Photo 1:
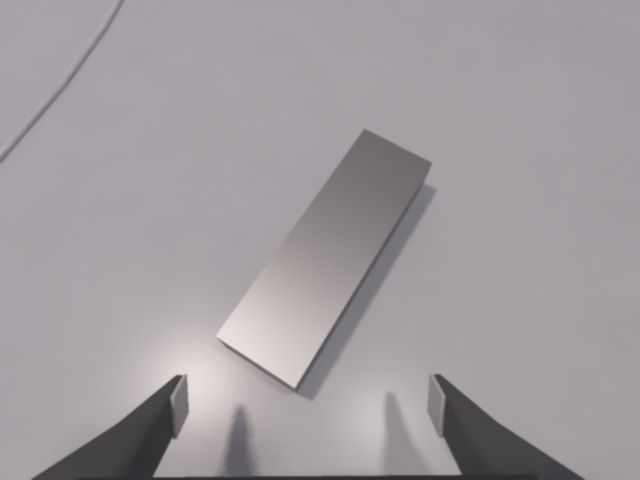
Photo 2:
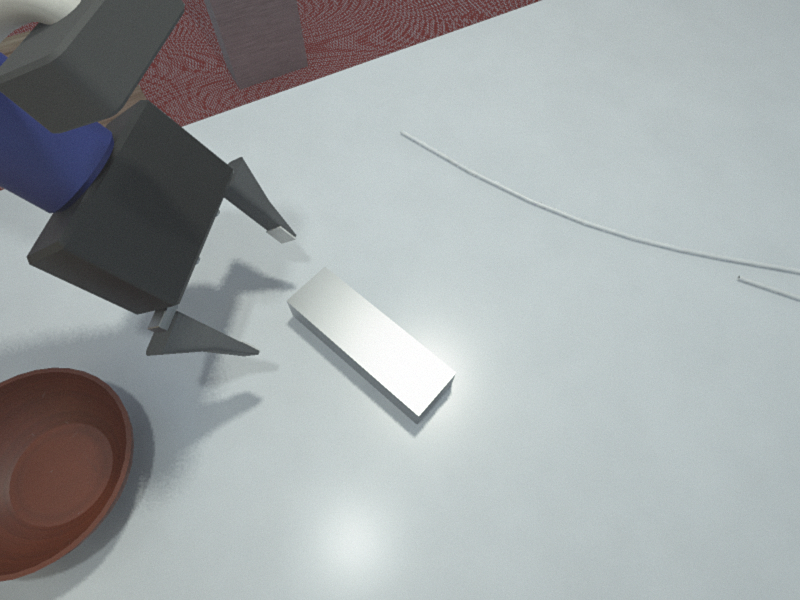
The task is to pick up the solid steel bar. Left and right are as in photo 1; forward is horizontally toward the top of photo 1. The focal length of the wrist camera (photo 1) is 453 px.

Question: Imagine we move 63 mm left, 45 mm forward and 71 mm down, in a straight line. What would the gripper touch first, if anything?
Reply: The solid steel bar
